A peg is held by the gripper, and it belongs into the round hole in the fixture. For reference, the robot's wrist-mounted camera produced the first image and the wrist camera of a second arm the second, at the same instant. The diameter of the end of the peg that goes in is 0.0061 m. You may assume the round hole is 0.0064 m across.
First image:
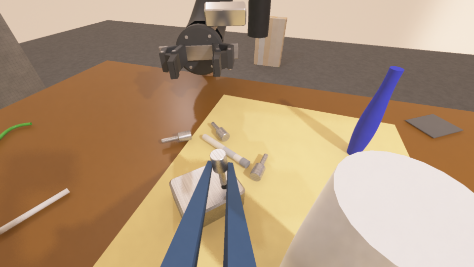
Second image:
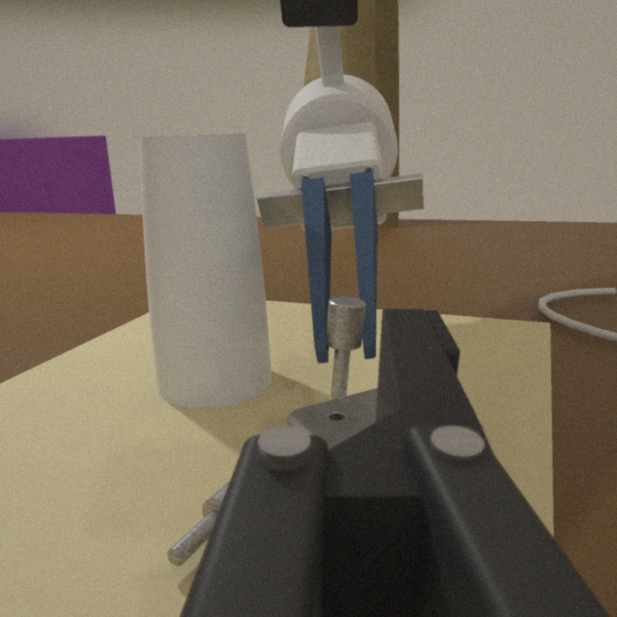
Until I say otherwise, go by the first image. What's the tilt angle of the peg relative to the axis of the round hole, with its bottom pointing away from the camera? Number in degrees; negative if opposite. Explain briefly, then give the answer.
Bottom at [223, 183]
30 mm back along its center line: [219, 161]
If it were straight, that would be at [223, 161]
The difference has a component of 0.1 px closer to the camera
At about 0.87 px/mm, that's 0.1 / 0.87 = 0.1 mm
Its top leans asin(0.1 / 30) = 0° that way
Answer: 0
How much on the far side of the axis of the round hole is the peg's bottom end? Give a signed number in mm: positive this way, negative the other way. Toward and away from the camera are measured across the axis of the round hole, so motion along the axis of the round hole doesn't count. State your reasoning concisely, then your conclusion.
The first image: bottom at [223, 183], round hole at [224, 186]
The second image: bottom at [338, 397], round hole at [336, 416]
Let g be the gap along the axis, d the offset away from the first image's camera, and s the offset to the right in the first image
s ≈ -0.8 mm
In the first image it looks 2.8 mm out along the axis: 0.6 g + 0.8 d = 2.8
In the second image it looks 7.0 mm out along the axis: 0.89 g - 0.46 d - 0.02 s = 7.0
Solving: g = 7.0 mm, d = -1.7 mm
Answer: -1.7
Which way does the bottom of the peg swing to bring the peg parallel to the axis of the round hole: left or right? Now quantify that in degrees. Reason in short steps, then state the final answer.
Bottom at [223, 183]
30 mm back along its center line: [219, 161]
If it were straight, that would be at [223, 161]
The difference has a component of 3.8 px left
At about 1.18 px/mm, that's 3.8 / 1.18 = 3.2 mm
Its top leans asin(3.2 / 30) = 6° that way, so its bottom points right
Answer: 6 degrees left
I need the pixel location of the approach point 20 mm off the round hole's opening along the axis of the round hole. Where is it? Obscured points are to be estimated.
[224, 172]
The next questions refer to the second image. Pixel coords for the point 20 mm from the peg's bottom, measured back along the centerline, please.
[342, 349]
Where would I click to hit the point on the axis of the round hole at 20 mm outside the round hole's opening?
[335, 368]
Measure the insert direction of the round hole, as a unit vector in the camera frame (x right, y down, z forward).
[0.03, 0.96, 0.29]
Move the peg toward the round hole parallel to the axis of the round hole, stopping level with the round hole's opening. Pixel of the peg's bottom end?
[338, 413]
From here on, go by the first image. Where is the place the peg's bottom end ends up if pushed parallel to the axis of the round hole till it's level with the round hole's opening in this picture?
[223, 187]
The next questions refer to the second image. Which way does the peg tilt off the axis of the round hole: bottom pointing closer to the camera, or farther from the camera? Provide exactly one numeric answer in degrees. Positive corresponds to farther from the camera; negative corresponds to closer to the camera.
-1
